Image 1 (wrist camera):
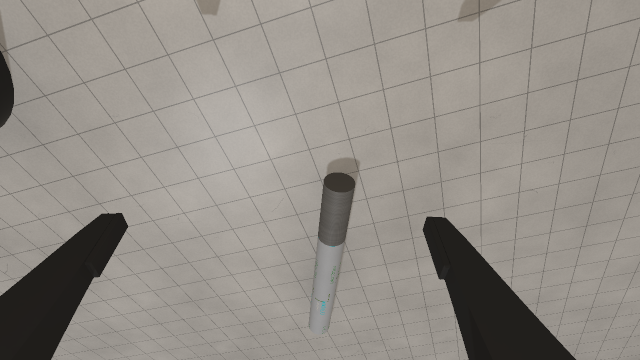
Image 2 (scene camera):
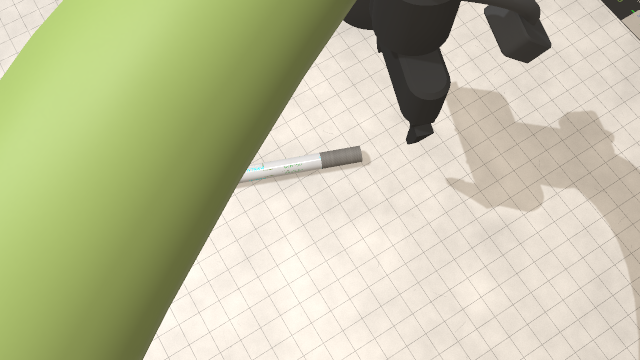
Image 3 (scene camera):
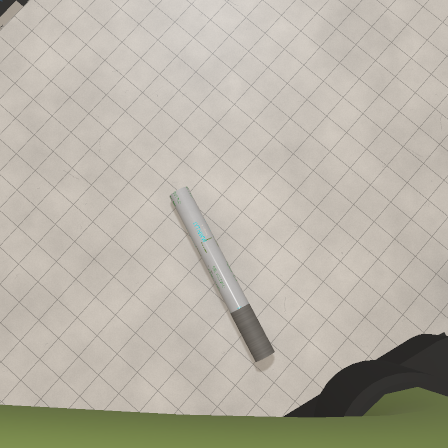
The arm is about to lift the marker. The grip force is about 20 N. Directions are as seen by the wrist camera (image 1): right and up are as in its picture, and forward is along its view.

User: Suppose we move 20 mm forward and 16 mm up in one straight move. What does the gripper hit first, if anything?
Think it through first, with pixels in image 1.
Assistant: Path of the gripper's tip: (276, 220) to (282, 169)
Height above the table: 70 mm to 44 mm
Nothing is in the way.
Answer: Nothing
